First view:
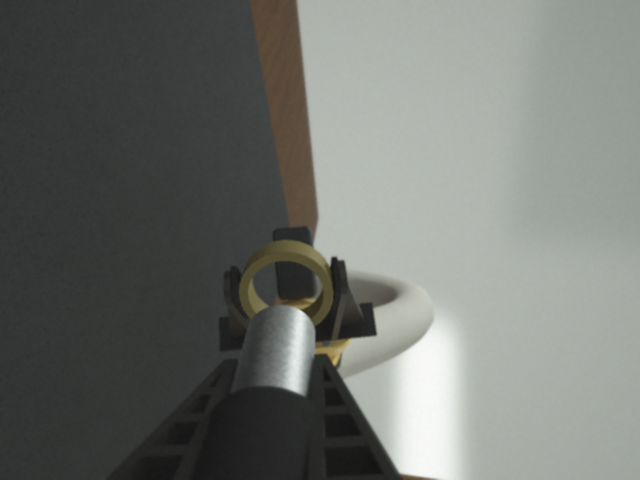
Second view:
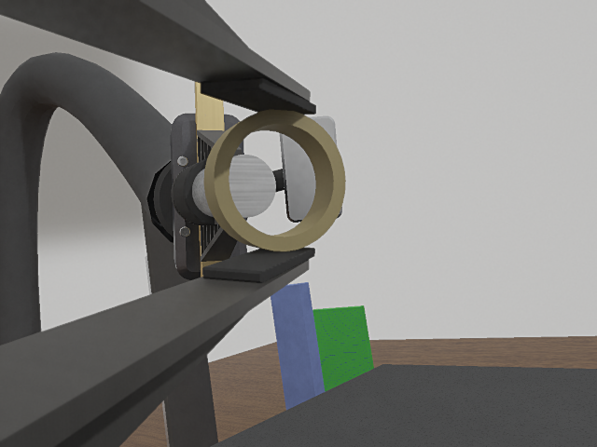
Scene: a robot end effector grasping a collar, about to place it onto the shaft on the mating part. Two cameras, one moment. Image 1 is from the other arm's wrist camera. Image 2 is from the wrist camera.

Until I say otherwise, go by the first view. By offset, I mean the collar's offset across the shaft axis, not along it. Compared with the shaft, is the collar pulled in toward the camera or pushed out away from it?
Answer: Pushed out
